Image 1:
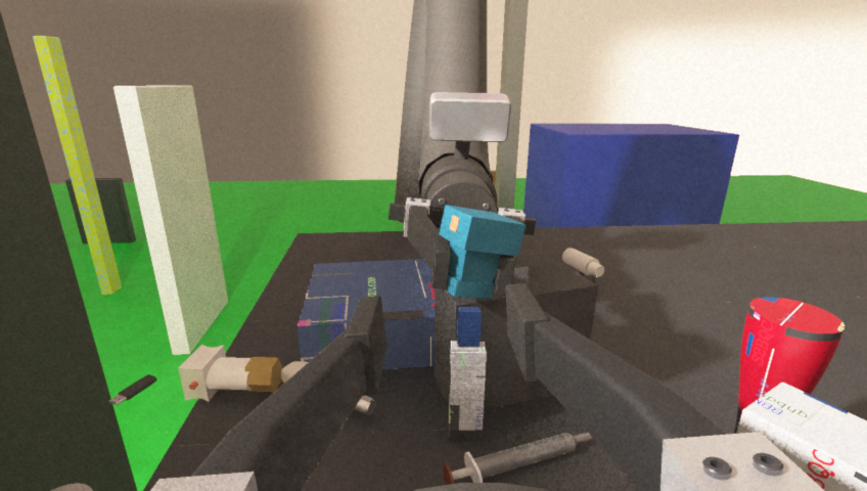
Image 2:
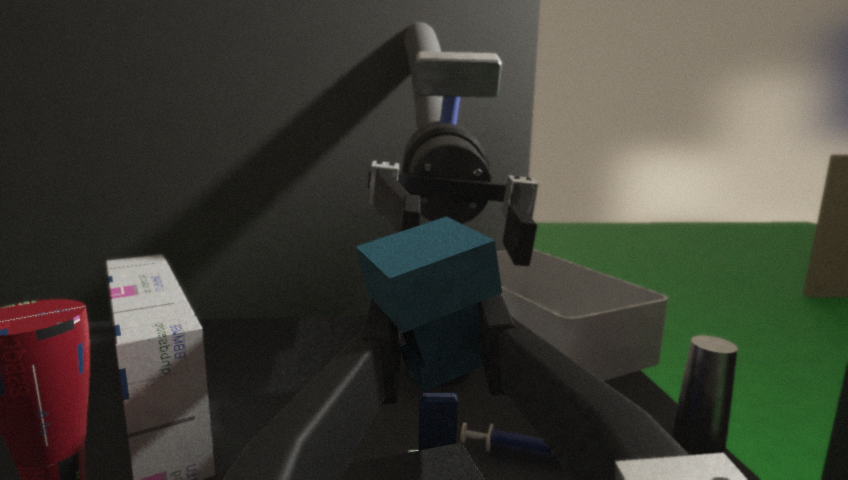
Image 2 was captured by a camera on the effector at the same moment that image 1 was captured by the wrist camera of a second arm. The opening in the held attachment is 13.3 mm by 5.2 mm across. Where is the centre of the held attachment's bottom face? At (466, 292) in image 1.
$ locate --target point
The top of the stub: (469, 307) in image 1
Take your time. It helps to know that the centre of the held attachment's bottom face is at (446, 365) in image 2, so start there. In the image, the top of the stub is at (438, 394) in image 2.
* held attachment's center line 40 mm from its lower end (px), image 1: (482, 223)
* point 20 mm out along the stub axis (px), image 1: (470, 275)
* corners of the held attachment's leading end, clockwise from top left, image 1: (440, 286), (477, 288), (491, 299), (453, 296)
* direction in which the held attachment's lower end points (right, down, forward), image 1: [-0.21, 0.96, 0.20]
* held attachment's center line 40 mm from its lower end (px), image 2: (424, 257)
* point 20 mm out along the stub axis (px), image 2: (439, 339)
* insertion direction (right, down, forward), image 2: [-0.02, 0.97, 0.23]
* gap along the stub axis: 10.1 mm
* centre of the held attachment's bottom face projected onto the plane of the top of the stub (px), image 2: (445, 393)
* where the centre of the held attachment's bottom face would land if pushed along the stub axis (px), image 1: (465, 308)

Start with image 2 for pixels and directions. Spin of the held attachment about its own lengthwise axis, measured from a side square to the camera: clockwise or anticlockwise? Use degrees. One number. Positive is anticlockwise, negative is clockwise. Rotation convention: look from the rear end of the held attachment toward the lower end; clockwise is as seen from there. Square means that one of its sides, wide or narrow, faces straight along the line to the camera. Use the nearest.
20

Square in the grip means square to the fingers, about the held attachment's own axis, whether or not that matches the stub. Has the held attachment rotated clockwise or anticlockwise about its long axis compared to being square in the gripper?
anticlockwise

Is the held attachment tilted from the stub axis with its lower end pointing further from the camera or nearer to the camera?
further

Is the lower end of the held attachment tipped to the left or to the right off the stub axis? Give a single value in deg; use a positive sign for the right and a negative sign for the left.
11

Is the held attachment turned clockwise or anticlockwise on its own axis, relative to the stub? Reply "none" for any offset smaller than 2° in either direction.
anticlockwise

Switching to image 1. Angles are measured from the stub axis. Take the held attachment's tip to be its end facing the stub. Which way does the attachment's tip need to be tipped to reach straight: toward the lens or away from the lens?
Away from the lens, by 9°.
